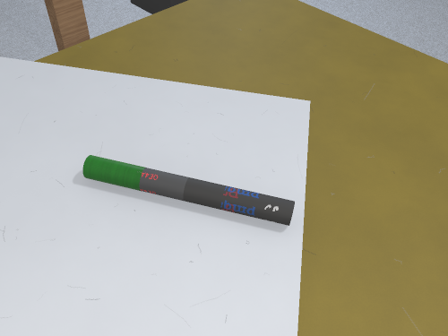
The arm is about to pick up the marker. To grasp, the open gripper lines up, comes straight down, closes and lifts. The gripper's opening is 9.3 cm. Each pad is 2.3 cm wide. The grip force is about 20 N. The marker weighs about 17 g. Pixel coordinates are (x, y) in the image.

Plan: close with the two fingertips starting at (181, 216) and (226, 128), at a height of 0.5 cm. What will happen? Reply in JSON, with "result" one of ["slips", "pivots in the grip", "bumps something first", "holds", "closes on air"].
{"result": "holds"}
